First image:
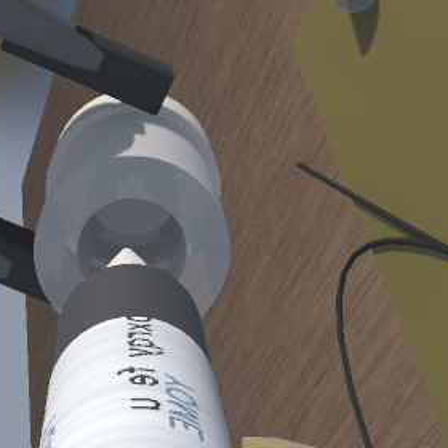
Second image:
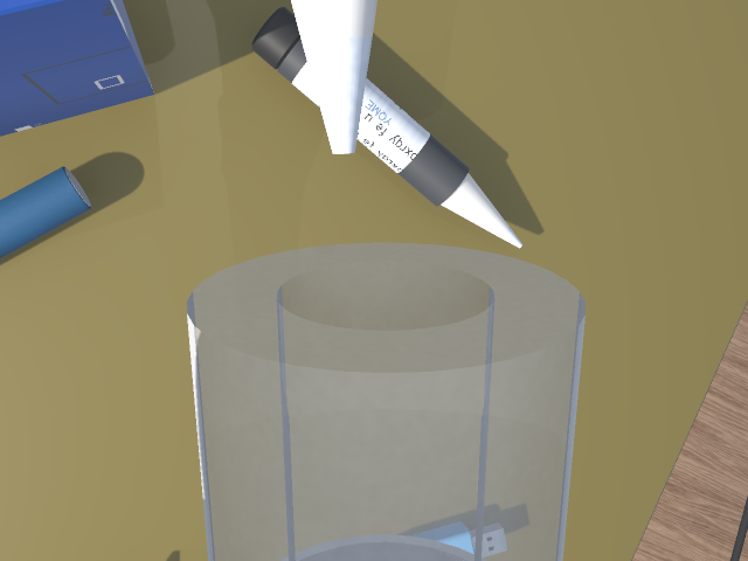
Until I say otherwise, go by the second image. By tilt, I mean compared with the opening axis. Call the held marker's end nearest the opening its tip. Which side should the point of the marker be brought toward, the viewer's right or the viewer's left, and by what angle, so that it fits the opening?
The viewer's left, 3°
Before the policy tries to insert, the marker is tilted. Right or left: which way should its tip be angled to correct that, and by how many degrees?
Left, 3 degrees
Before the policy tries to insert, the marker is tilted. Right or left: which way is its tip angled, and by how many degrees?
Right, 3 degrees
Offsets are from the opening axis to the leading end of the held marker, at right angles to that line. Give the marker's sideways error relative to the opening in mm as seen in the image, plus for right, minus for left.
-3 mm
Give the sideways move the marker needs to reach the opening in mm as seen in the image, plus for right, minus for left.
+3 mm
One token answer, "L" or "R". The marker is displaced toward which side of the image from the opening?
L
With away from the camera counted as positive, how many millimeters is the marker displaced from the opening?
-2 mm
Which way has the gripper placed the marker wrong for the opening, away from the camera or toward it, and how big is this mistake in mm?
Toward the camera, 2 mm.
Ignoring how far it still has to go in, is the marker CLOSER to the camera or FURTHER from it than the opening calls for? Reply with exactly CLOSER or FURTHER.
CLOSER
